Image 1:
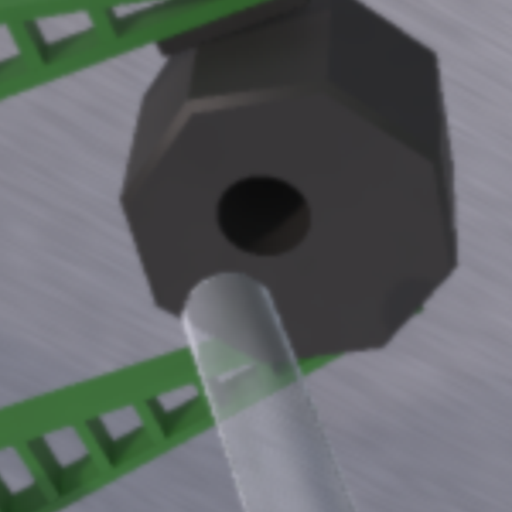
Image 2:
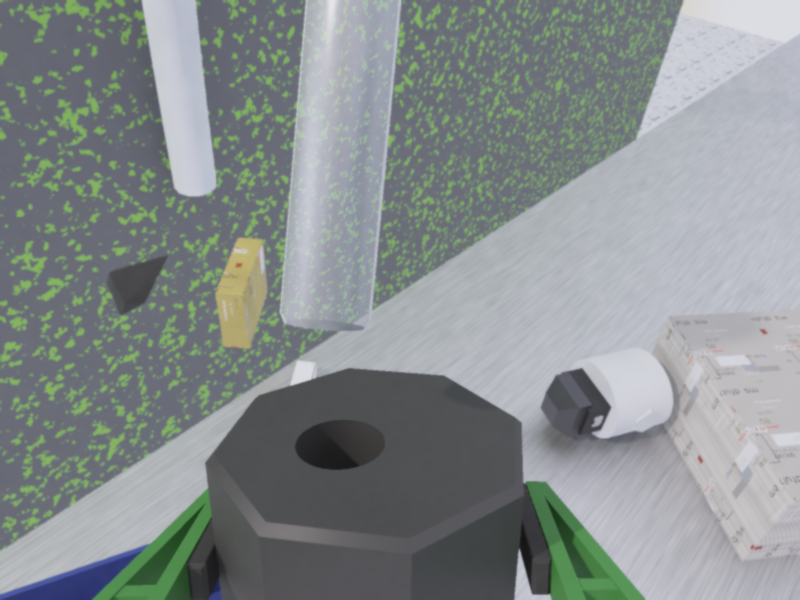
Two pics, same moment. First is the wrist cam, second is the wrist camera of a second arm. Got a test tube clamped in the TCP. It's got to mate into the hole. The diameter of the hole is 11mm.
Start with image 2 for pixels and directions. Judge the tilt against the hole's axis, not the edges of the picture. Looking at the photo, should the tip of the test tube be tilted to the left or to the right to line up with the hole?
To the right.

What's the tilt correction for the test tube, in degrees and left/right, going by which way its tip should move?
7.2° right

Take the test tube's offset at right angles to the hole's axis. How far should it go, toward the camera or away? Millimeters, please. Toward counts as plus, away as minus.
-2.8 mm

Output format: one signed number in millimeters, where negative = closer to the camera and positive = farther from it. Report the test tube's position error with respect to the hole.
-2.8

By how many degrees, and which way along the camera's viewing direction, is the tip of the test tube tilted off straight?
15.5° toward the camera

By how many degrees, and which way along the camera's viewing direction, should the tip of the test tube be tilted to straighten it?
15.5° away from the camera

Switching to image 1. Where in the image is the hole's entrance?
(263, 216)

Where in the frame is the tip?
(225, 307)

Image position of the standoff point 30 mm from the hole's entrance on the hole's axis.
(245, 386)

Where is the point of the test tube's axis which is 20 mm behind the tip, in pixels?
(269, 427)

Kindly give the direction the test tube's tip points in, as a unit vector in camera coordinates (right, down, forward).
[-0.28, -0.70, 0.65]

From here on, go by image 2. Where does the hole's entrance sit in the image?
(340, 443)

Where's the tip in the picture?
(324, 324)

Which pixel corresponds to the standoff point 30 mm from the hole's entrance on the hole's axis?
(332, 199)

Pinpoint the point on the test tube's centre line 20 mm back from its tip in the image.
(341, 138)

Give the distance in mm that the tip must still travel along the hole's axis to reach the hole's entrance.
16.9 mm

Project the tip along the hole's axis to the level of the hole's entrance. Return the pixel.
(330, 456)

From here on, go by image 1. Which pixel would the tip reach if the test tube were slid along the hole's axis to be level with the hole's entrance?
(237, 217)

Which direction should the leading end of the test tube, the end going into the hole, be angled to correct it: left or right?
right
